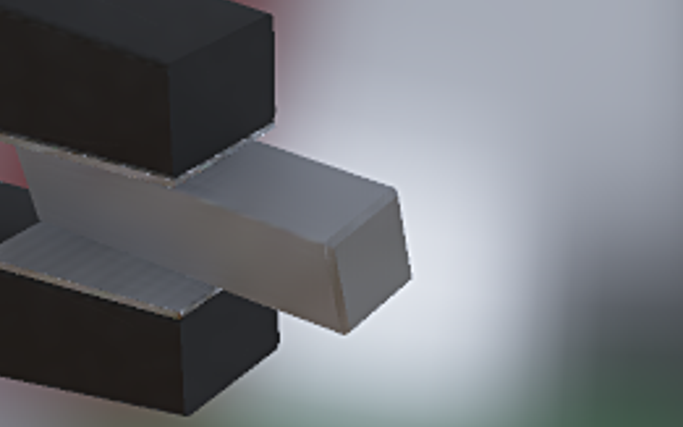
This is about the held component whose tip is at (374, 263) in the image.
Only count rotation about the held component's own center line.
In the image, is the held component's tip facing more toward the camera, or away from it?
toward
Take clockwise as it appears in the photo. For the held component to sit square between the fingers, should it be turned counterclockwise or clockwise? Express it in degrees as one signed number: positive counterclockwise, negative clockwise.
-13.4
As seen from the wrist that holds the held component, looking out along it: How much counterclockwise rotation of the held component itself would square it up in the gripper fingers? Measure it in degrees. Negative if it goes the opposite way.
13.4
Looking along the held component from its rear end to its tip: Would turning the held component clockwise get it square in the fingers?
no
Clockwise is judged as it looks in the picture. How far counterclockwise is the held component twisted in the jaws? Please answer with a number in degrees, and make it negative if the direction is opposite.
13.4
